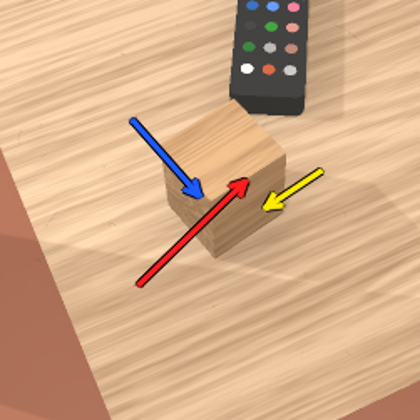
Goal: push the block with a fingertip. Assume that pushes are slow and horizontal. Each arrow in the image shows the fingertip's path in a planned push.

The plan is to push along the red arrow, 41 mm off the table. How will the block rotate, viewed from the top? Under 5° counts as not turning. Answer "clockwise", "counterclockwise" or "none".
counterclockwise
